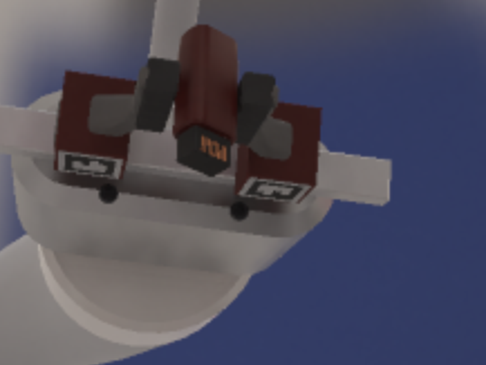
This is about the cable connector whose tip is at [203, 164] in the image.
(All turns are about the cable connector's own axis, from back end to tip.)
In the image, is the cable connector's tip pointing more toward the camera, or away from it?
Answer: Toward
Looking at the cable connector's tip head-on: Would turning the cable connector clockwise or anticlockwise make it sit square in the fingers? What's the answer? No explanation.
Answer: Anticlockwise
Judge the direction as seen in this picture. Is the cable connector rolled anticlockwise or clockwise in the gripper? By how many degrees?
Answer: 28° clockwise
